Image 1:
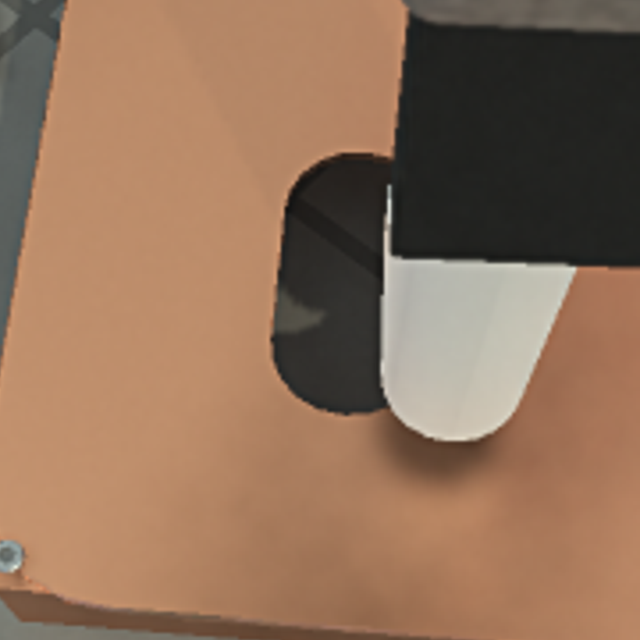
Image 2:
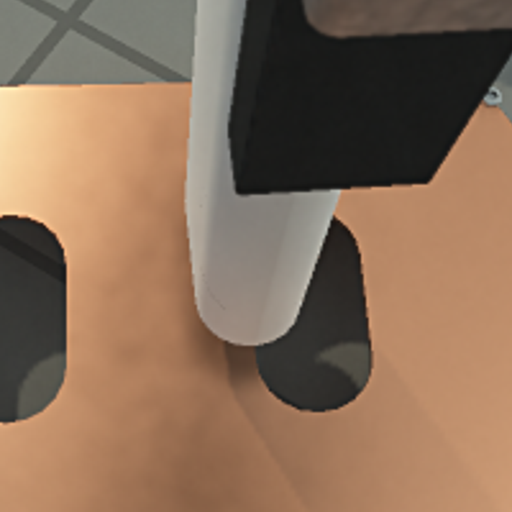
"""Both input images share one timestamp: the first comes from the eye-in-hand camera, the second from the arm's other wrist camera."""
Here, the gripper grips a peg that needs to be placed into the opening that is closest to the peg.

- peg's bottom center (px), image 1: (453, 303)
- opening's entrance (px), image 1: (354, 278)
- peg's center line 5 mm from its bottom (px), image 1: (458, 284)
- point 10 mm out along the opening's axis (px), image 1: (358, 238)
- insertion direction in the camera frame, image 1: [-0.04, 0.32, 0.95]
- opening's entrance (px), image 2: (309, 305)
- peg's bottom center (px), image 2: (241, 247)
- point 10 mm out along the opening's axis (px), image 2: (319, 282)
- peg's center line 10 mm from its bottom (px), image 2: (247, 216)
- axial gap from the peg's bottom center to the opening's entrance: 9.1 mm
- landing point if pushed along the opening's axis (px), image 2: (236, 270)
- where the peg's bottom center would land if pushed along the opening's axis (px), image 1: (445, 336)

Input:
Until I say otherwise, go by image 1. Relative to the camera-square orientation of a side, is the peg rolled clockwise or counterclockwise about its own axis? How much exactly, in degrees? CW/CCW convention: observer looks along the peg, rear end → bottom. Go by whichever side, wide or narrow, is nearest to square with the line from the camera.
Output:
12° counterclockwise

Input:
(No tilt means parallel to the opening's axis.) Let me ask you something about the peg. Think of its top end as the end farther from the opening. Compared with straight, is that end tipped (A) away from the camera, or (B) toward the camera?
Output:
B

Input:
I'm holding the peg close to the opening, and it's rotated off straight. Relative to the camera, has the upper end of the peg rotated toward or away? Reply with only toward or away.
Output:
toward

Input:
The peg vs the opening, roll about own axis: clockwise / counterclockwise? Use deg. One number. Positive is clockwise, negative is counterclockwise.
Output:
-3

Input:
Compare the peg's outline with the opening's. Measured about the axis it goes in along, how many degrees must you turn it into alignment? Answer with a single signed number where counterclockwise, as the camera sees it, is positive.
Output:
-3 degrees

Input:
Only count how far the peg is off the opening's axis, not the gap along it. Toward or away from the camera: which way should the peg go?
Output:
Away from the camera

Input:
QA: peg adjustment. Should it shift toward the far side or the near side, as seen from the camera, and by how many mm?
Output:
Far side, 6.5 mm

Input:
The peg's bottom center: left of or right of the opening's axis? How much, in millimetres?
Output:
13.0 mm right

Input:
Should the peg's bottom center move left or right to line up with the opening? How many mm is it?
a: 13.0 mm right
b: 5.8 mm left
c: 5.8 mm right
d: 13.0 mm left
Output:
d
